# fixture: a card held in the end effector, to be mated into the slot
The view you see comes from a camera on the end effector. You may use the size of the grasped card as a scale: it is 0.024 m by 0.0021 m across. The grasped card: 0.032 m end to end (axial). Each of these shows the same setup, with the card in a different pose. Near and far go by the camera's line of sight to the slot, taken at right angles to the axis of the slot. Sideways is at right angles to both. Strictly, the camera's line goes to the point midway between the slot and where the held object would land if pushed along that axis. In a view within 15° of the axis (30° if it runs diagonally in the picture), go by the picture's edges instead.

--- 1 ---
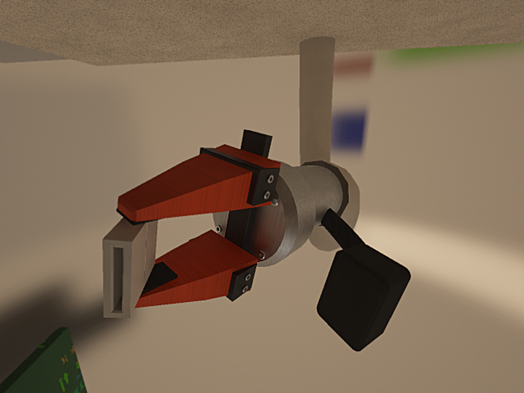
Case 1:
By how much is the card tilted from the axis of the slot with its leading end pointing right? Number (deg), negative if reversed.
9
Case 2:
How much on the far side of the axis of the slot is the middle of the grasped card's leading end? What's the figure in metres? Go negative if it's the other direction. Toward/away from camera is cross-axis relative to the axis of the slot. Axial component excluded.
0.0045
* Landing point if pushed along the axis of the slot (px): (118, 294)
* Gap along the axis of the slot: 0.0225 m

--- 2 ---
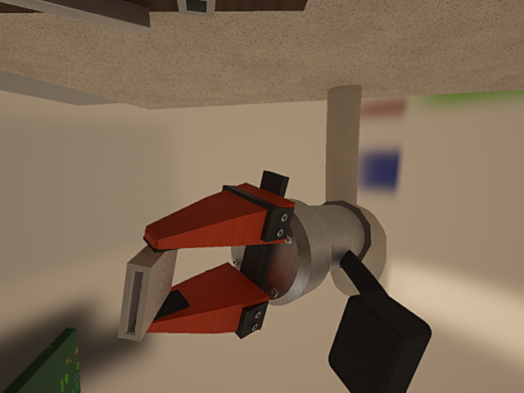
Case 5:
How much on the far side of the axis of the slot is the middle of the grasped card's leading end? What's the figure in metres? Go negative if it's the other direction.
-0.0031
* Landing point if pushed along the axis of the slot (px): (135, 295)
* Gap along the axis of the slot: 0.0263 m

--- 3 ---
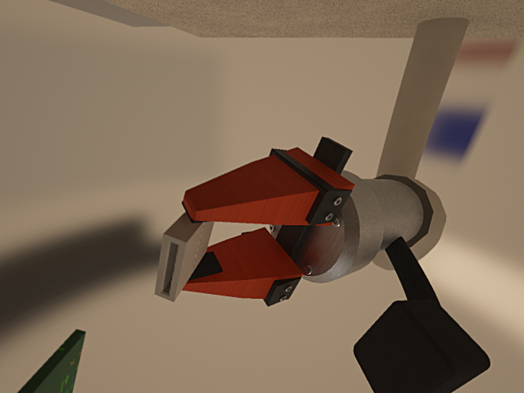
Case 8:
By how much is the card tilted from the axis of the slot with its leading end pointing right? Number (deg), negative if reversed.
-3
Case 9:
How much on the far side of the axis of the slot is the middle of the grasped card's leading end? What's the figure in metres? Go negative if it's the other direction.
0.0048
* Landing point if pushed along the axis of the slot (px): (154, 272)
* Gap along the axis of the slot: 0.0309 m

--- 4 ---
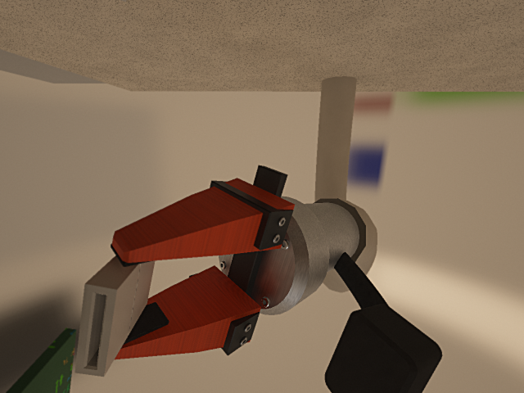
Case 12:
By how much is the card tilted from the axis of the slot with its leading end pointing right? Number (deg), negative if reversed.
0
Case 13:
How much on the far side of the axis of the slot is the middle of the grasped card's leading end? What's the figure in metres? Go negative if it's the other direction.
0.0000
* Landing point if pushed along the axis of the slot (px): (95, 333)
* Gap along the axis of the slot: 0.0100 m
